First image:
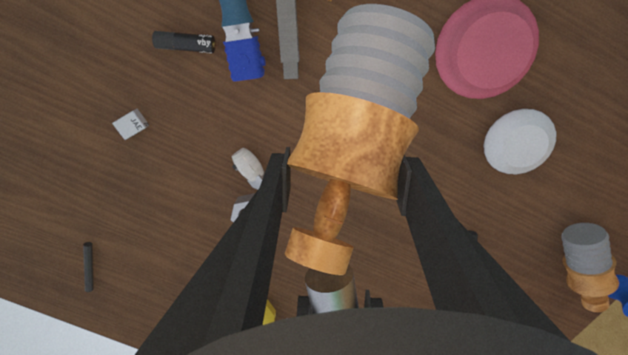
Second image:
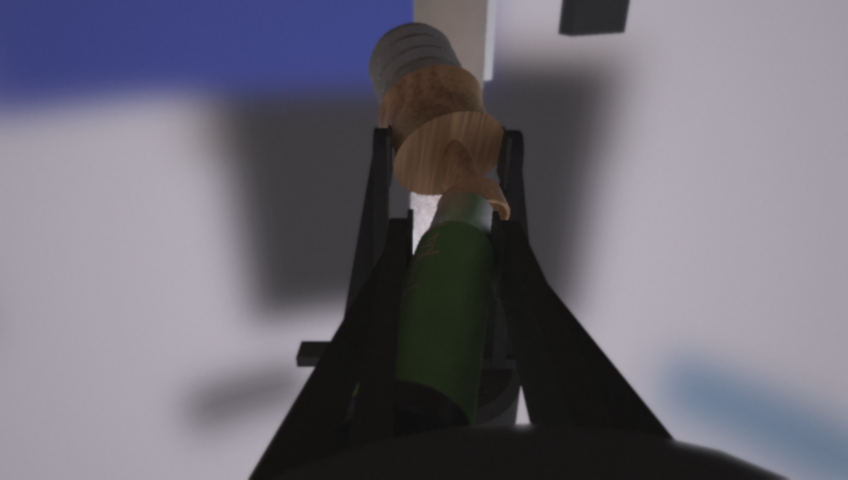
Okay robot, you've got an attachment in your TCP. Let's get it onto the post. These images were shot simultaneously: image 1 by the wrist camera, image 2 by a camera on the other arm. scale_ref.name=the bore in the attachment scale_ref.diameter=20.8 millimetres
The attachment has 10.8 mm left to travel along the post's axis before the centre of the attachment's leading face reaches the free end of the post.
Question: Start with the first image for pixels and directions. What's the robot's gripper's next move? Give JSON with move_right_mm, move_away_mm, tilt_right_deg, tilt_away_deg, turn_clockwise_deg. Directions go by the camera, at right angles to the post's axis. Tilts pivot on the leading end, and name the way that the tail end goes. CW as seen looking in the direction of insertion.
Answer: {"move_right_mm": 4.4, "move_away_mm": 4.8, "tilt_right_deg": -29, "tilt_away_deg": -28, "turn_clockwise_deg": 0}
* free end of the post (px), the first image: (328, 275)
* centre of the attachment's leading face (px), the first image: (314, 263)
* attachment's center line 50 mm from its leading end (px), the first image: (355, 135)
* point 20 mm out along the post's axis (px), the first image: (320, 233)
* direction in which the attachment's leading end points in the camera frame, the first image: [-0.30, 0.95, -0.05]
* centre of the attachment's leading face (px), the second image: (478, 222)
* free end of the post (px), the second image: (464, 219)
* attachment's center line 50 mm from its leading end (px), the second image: (436, 123)
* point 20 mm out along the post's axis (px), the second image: (470, 197)
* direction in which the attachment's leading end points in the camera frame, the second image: [0.27, 0.79, -0.54]
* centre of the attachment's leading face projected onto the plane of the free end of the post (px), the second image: (475, 235)
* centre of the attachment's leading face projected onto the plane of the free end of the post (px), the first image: (319, 285)
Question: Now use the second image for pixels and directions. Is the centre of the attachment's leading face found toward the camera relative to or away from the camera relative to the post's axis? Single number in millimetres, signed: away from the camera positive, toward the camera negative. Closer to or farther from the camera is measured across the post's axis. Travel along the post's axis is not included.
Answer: 4.8
